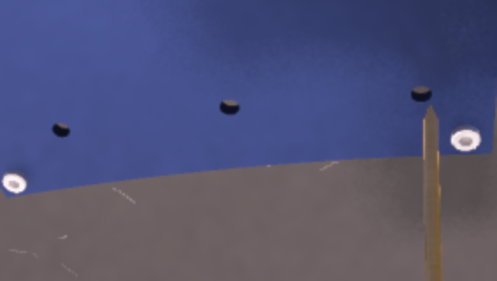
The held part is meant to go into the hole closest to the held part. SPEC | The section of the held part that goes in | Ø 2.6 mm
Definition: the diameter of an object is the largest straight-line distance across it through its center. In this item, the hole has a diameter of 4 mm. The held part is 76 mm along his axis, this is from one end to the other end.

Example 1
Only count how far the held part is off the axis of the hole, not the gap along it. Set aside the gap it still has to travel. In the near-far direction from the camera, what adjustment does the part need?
Move it farther from the camera.

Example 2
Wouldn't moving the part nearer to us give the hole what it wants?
No

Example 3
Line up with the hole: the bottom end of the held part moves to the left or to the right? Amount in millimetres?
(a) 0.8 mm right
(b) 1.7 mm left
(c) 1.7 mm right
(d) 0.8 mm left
b

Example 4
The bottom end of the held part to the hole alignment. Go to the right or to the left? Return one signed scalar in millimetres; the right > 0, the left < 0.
-1.7
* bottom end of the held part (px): (430, 105)
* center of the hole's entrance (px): (421, 94)
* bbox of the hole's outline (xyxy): [410, 86, 431, 102]
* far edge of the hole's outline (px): (421, 102)
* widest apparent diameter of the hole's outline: 22 px
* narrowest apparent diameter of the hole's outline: 16 px
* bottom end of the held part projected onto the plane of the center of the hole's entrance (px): (430, 89)
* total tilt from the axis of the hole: 0°
